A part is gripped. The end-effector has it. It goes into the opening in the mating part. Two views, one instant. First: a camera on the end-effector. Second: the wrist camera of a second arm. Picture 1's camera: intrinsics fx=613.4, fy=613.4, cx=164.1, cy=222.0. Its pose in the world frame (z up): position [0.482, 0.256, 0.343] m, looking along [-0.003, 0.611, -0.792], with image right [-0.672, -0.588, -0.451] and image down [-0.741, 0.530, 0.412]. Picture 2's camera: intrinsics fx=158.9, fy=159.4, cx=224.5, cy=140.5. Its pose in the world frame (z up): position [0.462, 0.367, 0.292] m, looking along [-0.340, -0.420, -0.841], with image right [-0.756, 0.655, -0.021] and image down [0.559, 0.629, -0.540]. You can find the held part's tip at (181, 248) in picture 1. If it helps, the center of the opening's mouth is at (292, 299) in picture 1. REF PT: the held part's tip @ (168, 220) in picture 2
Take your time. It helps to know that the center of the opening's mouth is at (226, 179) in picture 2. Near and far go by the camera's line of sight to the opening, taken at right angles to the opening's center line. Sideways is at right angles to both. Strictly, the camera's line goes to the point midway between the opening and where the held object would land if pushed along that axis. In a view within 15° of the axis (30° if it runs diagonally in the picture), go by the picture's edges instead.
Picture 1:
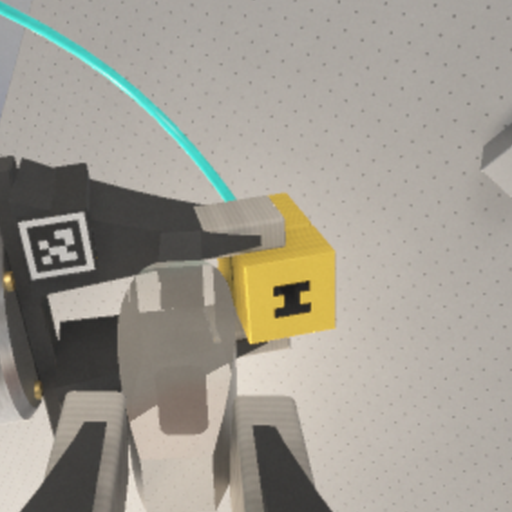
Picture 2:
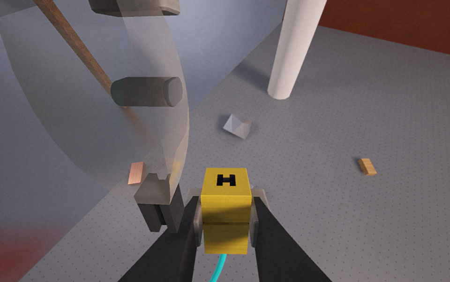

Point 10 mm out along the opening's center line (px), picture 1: (304, 320)
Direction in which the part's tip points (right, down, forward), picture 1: [0.03, -0.42, 0.91]
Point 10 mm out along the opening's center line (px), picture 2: (226, 163)
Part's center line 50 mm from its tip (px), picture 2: (119, 75)
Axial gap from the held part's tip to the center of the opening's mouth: 2.1 mm
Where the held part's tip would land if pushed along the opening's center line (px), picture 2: (169, 224)
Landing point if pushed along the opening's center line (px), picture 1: (180, 244)
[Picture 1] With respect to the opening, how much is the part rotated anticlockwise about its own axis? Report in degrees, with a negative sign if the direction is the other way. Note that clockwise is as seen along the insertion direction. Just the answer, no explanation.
-3
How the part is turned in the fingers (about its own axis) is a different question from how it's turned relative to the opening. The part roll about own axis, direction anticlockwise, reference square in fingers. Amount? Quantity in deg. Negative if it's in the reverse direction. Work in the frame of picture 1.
4
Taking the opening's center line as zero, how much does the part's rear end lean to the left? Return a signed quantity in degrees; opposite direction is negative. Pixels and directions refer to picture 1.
8
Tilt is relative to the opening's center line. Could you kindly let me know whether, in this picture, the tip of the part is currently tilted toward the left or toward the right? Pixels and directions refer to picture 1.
The tip is tilted toward the right.
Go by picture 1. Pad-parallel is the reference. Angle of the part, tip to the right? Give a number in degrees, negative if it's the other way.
0
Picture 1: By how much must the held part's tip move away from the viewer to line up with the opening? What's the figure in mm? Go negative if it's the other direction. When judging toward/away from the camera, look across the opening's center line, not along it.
28.5
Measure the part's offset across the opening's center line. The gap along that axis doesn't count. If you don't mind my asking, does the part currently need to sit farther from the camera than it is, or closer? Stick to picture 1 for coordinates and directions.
farther
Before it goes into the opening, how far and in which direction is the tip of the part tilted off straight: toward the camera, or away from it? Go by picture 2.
9° away from the camera
